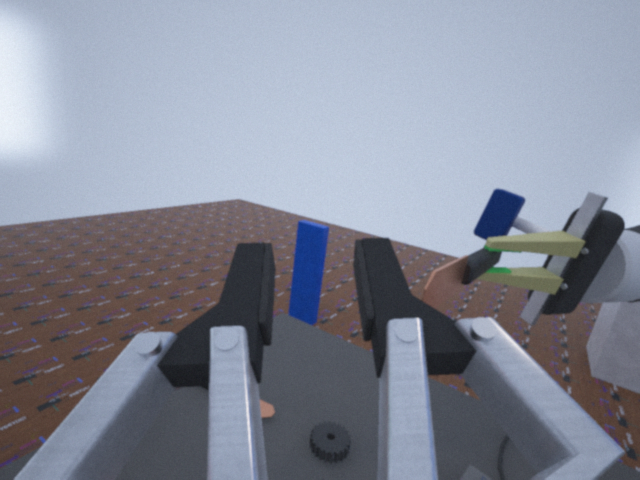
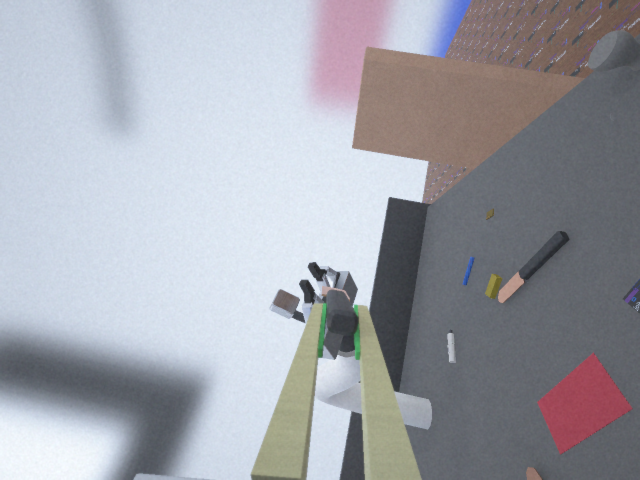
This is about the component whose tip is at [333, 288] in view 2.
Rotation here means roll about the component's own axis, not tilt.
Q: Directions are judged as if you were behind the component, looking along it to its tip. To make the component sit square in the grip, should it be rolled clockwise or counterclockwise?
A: counterclockwise
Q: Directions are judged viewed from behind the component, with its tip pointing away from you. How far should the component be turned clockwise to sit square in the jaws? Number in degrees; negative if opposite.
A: -9
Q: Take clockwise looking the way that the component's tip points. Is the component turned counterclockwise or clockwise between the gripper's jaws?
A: clockwise
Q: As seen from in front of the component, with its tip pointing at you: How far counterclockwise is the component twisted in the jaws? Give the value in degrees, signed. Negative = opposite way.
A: 9
